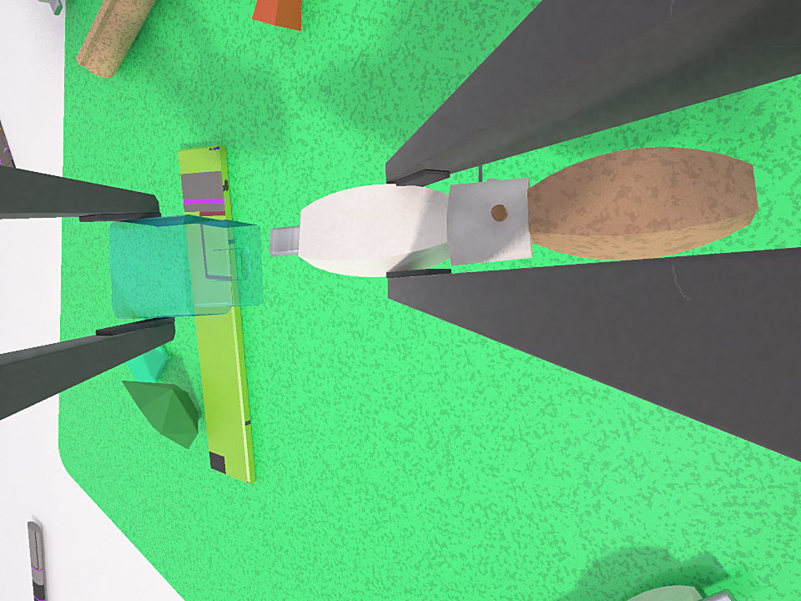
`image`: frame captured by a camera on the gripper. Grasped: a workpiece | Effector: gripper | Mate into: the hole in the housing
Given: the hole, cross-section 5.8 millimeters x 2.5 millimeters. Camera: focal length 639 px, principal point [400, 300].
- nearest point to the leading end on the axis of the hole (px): [279, 261]
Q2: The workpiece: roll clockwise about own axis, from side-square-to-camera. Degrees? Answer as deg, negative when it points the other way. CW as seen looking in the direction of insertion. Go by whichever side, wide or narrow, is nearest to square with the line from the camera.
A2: 22
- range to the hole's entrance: 12.0 cm
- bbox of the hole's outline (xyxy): [242, 248, 250, 279]
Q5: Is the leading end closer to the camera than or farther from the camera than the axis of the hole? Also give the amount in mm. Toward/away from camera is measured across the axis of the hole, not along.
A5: 2.1 mm closer
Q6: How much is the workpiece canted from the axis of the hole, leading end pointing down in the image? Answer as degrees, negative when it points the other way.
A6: 1
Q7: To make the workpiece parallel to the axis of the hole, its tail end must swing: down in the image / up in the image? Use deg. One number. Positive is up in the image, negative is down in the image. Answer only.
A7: -1
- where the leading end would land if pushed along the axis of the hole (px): [238, 245]
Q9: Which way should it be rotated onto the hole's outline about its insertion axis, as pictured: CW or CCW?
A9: CCW
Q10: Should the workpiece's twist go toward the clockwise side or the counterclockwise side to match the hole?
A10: counterclockwise
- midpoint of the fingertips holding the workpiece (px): [397, 231]
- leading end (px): [272, 242]
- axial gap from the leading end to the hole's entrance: 6.9 mm
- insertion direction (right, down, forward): [-0.95, 0.04, 0.31]
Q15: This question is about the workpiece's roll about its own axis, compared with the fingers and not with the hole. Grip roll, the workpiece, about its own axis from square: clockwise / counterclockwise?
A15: clockwise
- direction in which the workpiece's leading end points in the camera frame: [-0.95, 0.06, 0.31]
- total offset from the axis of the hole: 4.0 mm
